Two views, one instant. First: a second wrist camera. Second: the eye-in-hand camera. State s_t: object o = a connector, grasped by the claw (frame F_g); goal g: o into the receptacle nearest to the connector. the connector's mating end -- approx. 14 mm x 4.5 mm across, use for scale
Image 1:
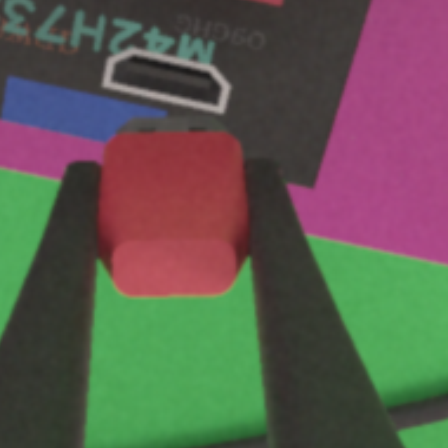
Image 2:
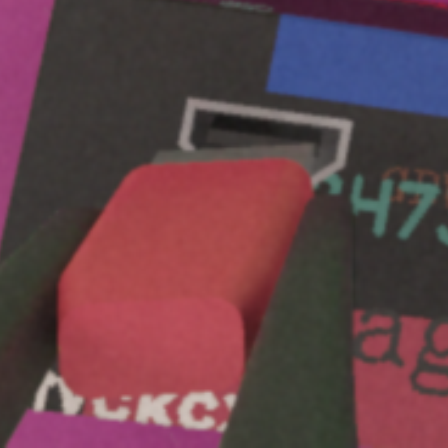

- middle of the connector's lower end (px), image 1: (172, 131)
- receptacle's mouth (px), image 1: (168, 78)
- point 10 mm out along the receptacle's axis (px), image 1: (159, 120)
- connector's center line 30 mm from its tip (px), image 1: (173, 249)
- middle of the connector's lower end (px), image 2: (236, 170)
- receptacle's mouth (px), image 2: (264, 144)
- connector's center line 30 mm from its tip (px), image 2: (164, 321)
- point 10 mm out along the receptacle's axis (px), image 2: (259, 165)
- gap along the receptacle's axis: 12.3 mm
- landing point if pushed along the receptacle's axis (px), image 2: (244, 145)
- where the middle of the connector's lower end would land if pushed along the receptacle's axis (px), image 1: (182, 79)
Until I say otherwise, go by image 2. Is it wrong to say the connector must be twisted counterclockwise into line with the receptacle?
Yes
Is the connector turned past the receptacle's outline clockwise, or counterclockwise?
counterclockwise
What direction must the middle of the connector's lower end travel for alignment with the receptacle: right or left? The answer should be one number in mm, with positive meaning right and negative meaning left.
+1.9
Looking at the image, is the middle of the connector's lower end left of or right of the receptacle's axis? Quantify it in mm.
left, 1.9 mm
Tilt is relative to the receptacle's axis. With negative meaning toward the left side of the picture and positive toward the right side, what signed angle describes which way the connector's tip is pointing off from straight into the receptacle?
+6.3°
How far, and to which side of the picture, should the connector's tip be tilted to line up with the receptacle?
6.3° to the left
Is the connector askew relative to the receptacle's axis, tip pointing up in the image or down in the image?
up
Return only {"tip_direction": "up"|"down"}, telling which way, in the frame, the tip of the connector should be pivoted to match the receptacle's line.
{"tip_direction": "down"}
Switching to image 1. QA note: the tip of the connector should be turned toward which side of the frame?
Right
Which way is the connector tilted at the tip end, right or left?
Left
